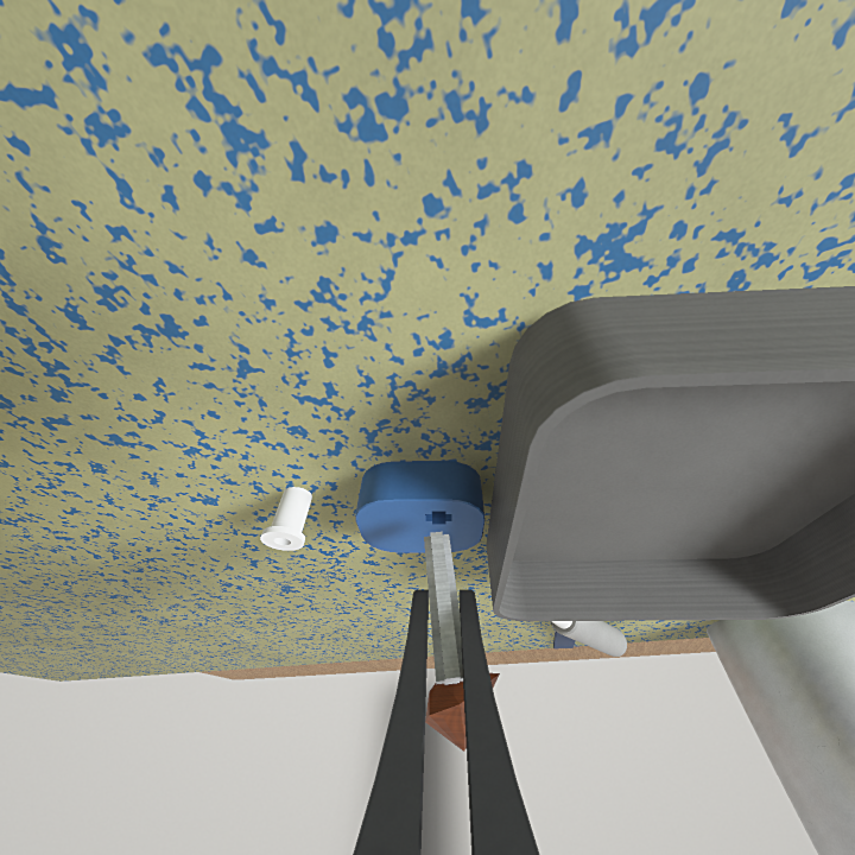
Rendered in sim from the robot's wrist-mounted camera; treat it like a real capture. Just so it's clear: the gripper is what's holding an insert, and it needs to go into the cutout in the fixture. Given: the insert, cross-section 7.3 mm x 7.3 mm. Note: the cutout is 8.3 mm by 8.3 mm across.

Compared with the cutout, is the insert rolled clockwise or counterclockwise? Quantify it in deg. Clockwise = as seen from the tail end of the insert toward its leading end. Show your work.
Across its leading end, its midline runs from [424, 539] to [448, 536]
Matched to the cutout, that would run from [424, 539] to [448, 536]
So it's rolled about 0°
Answer: 0°

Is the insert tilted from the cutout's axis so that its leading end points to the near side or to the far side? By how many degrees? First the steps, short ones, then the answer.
If it were straight, the insert would be seen about 64° from end-on
It's seen about 64° from end-on
Its tail end leans 64 - 64 = 0°
Answer: 0°

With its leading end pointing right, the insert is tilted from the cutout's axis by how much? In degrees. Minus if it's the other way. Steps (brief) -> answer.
Leading end at [436, 538]
30 mm back along its center line: [450, 661]
If it were straight, that would be at [436, 662]
The difference has a component of 14.2 px right
At about 4.36 px/mm, that's 14.2 / 4.36 = 3.3 mm
Its tail end leans asin(3.3 / 30) = 6° that way, so its leading end points left
Answer: -6

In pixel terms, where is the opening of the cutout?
[438, 517]

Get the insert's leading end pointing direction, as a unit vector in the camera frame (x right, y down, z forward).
[-0.10, -0.70, 0.71]

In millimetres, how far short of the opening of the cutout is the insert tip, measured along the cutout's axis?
7.9 mm

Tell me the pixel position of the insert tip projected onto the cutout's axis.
[438, 542]

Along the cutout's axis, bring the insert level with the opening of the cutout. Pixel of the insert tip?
[436, 513]

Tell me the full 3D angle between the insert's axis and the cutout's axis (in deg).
6°
